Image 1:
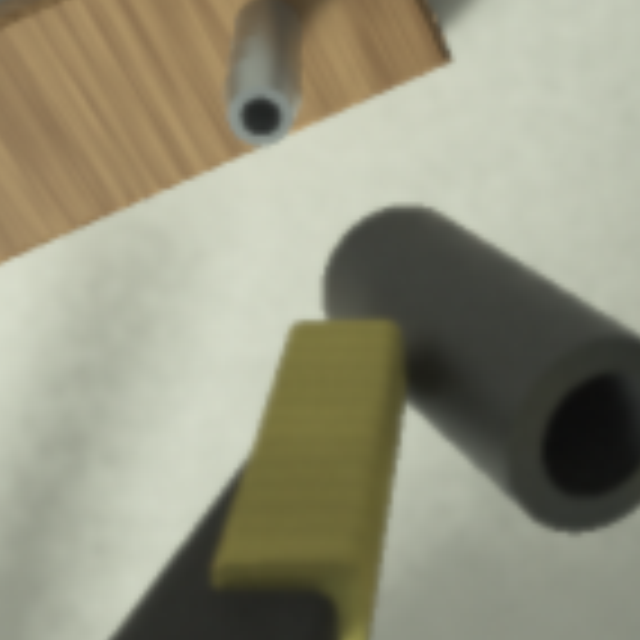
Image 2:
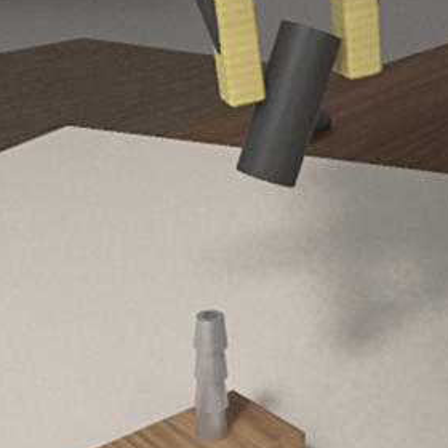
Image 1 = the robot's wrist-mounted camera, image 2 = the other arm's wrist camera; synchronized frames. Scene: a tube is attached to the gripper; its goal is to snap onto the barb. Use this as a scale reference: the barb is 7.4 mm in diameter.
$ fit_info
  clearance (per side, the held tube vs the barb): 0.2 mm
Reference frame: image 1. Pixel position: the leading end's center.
(397, 281)

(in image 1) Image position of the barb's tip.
(260, 116)

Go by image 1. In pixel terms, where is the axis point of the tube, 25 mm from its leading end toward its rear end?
(565, 409)

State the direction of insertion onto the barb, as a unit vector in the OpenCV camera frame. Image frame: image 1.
[-0.19, -0.43, 0.89]

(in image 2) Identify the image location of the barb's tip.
(210, 315)

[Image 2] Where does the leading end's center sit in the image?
(264, 178)

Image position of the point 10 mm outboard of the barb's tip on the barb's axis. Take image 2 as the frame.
(209, 270)

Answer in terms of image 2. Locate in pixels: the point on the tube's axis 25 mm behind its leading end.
(305, 50)

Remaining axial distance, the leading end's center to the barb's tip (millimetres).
29.3 mm

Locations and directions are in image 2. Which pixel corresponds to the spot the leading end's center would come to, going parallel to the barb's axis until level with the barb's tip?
(262, 315)

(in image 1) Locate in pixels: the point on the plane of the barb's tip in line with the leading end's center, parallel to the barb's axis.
(378, 143)

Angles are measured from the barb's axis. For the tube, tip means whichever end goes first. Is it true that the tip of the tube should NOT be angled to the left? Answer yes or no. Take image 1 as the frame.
yes

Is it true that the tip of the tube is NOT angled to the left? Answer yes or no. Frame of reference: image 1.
no

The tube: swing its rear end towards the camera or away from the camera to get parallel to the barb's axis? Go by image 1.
away

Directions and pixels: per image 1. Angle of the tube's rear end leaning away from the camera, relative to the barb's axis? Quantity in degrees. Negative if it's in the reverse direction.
-7

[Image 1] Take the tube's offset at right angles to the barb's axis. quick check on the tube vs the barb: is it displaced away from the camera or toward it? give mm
away from the camera, 2.8 mm

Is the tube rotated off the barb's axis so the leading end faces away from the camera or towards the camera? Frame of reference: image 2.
towards

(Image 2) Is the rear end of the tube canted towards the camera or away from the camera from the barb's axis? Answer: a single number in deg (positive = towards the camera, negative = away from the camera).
-12

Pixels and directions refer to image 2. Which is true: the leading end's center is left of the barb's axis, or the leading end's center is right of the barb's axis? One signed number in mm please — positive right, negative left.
+10.9

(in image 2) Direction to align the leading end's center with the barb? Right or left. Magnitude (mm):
left, 10.9 mm
